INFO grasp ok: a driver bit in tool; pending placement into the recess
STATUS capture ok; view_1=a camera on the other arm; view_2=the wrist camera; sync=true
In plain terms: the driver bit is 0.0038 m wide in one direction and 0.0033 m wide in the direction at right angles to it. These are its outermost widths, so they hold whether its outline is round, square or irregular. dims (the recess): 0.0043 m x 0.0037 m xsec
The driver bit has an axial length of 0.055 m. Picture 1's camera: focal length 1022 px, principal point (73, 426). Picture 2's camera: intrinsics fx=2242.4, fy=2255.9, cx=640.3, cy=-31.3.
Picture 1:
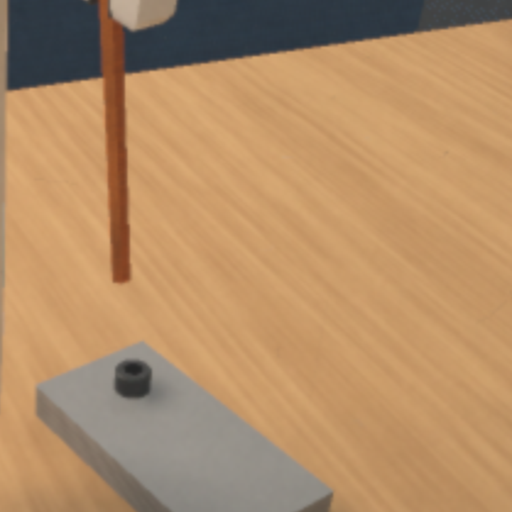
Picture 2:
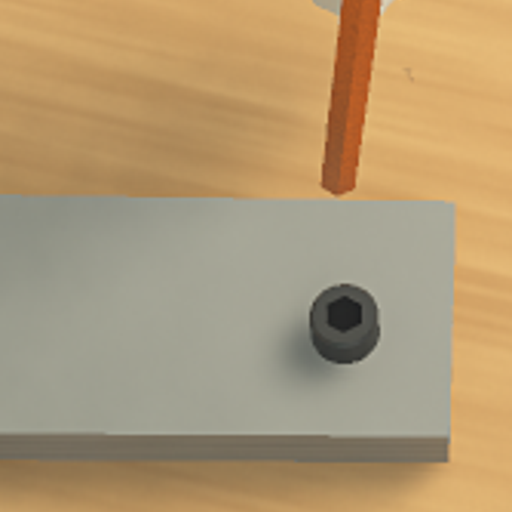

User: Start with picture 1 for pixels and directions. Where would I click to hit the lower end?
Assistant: (121, 279)

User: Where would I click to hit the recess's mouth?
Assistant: (133, 368)

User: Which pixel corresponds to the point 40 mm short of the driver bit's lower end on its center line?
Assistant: (112, 54)

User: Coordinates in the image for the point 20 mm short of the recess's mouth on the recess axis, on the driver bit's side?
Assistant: (139, 282)

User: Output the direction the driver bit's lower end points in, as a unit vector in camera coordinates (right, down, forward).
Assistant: [0.06, 0.80, 0.60]

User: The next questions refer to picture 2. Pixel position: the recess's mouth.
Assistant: (343, 314)

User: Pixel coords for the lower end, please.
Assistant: (338, 180)

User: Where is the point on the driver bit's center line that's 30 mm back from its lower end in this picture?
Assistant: (359, 14)

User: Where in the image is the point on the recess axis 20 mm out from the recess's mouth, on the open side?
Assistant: (336, 230)

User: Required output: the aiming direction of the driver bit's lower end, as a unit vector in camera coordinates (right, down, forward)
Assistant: [-0.17, 0.55, 0.81]

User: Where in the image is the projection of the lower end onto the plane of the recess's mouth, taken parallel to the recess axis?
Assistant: (346, 276)

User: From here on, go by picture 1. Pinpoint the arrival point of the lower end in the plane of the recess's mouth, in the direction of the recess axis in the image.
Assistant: (115, 376)

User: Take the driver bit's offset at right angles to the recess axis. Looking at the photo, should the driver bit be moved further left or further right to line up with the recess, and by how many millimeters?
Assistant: Further right, 3.4 mm

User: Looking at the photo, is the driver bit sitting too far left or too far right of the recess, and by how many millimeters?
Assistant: Too far left, 3.4 mm

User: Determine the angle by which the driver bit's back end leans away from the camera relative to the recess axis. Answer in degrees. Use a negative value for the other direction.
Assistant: 3

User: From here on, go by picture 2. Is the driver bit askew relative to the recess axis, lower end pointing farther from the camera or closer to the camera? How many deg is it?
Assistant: Closer, 1°

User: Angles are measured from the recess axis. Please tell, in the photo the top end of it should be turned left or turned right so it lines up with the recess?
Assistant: left

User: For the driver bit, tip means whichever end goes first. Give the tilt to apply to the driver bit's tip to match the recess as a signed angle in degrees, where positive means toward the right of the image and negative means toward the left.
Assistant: +6°
